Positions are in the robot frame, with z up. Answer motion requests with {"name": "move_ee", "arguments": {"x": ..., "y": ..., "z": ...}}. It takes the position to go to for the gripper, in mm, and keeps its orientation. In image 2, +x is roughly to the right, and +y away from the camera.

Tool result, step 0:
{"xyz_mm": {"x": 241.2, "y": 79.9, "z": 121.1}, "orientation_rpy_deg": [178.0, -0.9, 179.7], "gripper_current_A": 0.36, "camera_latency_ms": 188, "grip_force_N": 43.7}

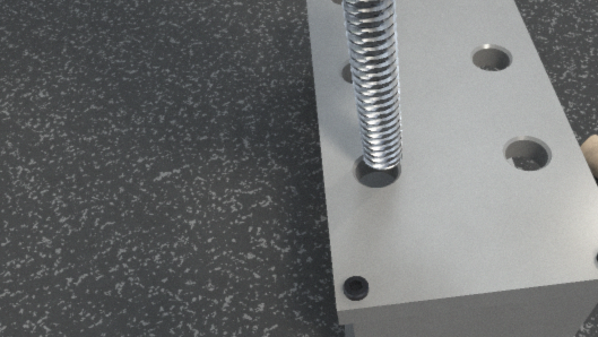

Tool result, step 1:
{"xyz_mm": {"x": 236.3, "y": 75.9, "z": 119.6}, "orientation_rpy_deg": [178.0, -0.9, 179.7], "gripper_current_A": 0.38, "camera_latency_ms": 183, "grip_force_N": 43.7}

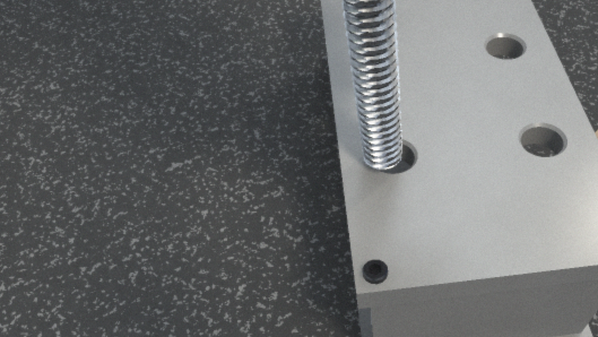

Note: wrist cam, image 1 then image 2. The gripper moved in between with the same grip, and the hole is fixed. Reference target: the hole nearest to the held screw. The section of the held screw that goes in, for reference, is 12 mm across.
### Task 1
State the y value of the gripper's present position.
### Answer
75.9

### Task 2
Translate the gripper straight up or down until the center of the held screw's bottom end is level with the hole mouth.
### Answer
{"name": "move_ee", "arguments": {"x": 236.3, "y": 75.9, "z": 118.1}}
